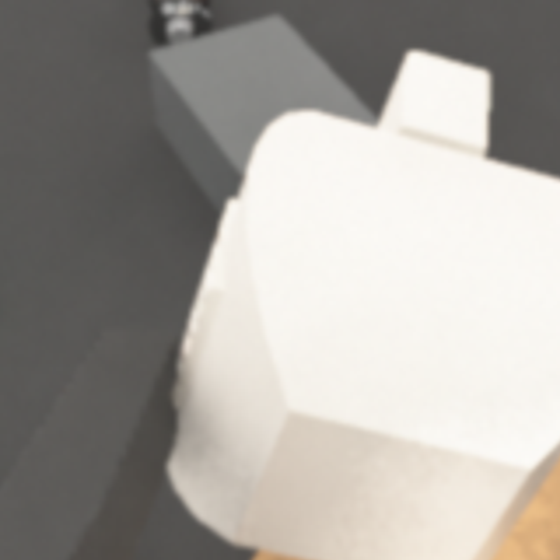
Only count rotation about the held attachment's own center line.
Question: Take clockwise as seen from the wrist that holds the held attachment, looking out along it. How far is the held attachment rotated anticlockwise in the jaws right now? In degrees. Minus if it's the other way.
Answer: -17
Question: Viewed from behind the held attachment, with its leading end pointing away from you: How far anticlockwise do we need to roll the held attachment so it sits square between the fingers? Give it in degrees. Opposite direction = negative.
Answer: 17
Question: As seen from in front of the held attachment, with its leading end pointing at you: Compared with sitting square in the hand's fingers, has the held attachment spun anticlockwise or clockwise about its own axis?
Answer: Anticlockwise
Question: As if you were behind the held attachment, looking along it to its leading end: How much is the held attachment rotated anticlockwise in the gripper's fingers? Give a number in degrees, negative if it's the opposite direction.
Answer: -17
